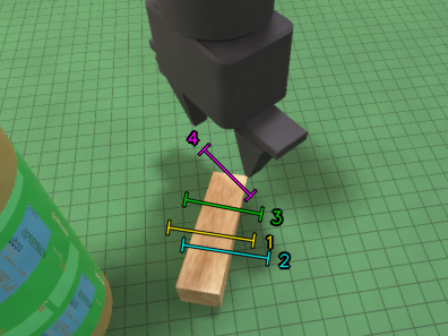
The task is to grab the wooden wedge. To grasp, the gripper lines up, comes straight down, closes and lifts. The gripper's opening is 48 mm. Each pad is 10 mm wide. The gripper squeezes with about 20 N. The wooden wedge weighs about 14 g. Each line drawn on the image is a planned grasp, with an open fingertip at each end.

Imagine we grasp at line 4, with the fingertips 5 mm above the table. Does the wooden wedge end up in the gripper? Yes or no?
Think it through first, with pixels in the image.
Open fingertips: (204, 149) and (250, 195)
Way in: clear.
The fingers overlap it by 1 mm from their tips.
They only catch its edge, so the first finger pushes it aside.
Answer: No
